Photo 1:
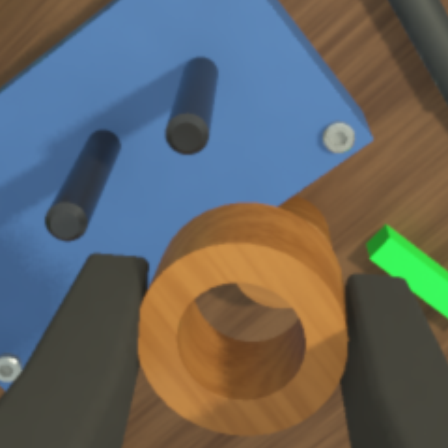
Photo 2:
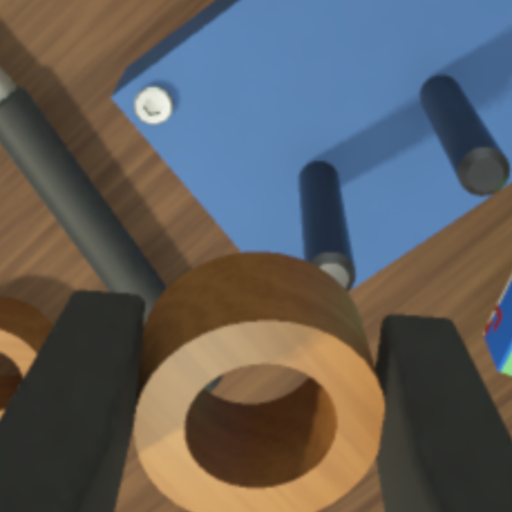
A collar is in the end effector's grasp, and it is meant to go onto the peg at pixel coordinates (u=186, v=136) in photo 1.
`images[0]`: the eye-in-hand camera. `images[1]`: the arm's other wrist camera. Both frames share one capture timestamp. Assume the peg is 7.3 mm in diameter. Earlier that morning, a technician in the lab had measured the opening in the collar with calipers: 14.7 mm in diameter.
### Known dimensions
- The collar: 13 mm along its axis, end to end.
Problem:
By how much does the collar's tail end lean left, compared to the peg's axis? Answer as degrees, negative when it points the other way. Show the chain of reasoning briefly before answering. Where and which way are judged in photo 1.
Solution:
Leading end at (249, 289)
10 mm back along its center line: (243, 330)
If it were straight, that would be at (249, 335)
The difference has a component of 7.1 px left
At about 8.56 px/mm, that's 7.1 / 8.56 = 0.8 mm
Its tail end leans asin(0.8 / 10) = 5° that way, so its leading end points right
Final answer: 5
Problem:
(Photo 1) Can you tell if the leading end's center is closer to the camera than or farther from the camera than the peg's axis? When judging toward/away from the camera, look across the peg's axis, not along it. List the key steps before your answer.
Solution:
Photo 1: leading end at (249, 289), peg at (186, 136)
Photo 2: leading end at (253, 347), peg at (331, 279)
Let g be the gap along the axis, d the offset away from photo 1's camera, and s the offset to the right in photo 1
s ≈ 11.4 mm
In photo 1 it looks 17.4 mm out along the axis: 0.36 g + 0.93 d - 0.11 s = 17.4
In photo 2 it looks 6.2 mm out along the axis: 0.47 g - 0.85 d - 0.21 s = 6.2
Solving: g = 32.1 mm, d = 7.6 mm
Final answer: farther
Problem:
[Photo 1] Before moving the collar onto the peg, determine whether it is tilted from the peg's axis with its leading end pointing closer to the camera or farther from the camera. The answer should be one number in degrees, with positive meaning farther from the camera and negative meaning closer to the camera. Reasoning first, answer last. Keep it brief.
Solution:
Leading end at (249, 289)
10 mm back along its center line: (243, 330)
If it were straight, that would be at (249, 335)
The difference has a component of 4.5 px closer to the camera
At about 7.45 px/mm, that's 4.5 / 7.45 = 0.6 mm
Its tail end leans asin(0.6 / 10) = 3° that way, so its leading end points farther from the camera
Final answer: 3
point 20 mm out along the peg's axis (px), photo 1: (175, 187)
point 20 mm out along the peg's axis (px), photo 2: (340, 357)
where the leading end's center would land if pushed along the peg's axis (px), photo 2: (257, 221)
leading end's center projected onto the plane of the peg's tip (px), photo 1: (250, 187)
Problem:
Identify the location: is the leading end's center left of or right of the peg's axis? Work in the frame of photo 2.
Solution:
left
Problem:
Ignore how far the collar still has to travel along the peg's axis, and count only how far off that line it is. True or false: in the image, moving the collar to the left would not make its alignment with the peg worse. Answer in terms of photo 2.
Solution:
False
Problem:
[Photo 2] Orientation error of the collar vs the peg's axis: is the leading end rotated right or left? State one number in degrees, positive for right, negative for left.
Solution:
-4
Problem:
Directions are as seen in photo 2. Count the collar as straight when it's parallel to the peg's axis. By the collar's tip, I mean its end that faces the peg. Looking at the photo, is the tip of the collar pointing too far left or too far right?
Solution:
It's pointing too far left.
